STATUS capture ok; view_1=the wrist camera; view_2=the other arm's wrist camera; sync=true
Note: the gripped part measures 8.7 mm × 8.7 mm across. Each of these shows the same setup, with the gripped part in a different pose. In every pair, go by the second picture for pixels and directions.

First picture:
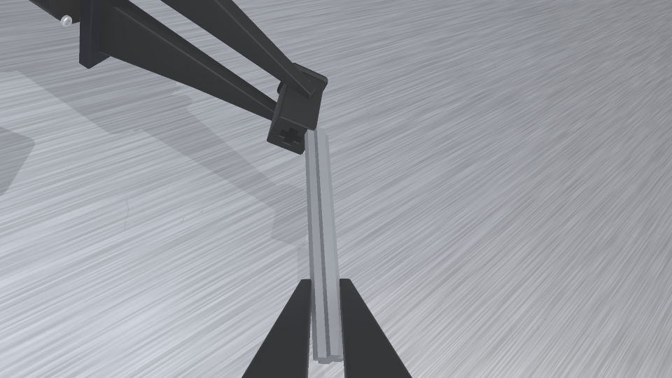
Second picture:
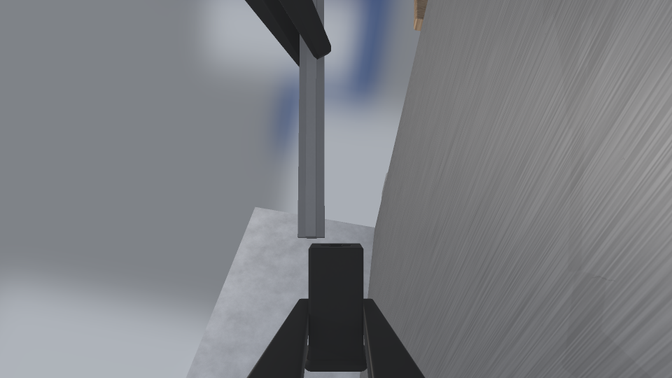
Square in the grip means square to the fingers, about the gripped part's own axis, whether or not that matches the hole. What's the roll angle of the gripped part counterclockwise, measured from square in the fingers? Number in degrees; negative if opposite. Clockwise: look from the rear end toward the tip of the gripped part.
-24
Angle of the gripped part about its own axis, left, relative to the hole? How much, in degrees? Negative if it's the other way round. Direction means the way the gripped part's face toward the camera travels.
0
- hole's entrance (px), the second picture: (336, 245)
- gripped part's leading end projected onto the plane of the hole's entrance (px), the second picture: (311, 243)
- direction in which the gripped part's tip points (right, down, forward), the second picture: [0.01, 0.98, -0.21]
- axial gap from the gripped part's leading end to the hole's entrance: 1.8 mm

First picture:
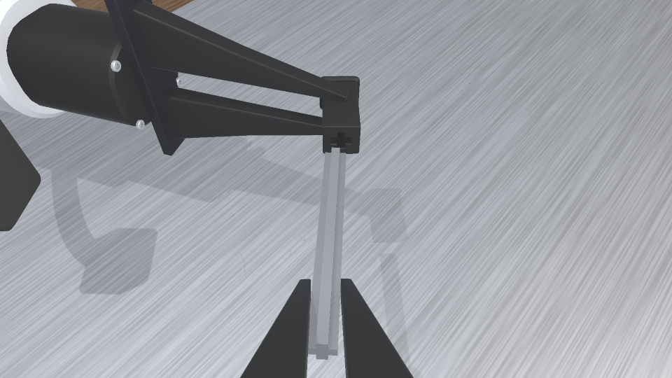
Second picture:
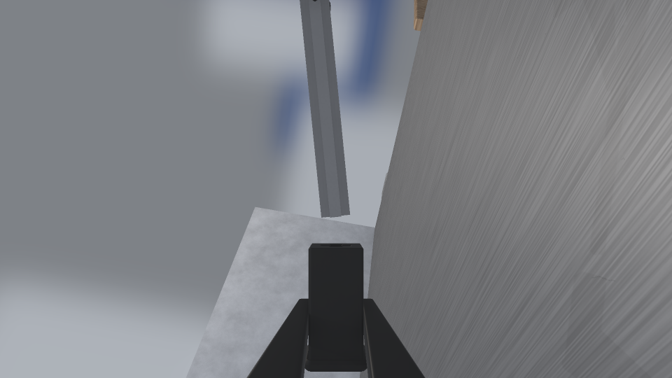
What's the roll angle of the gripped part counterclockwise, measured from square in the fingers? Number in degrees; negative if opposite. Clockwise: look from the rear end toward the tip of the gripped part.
0
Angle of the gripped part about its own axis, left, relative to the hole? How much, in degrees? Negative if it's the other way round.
0
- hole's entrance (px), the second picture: (336, 245)
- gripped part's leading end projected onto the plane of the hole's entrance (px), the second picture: (335, 246)
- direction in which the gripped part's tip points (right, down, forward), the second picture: [0.10, 0.99, 0.03]
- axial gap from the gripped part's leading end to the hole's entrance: 9.3 mm
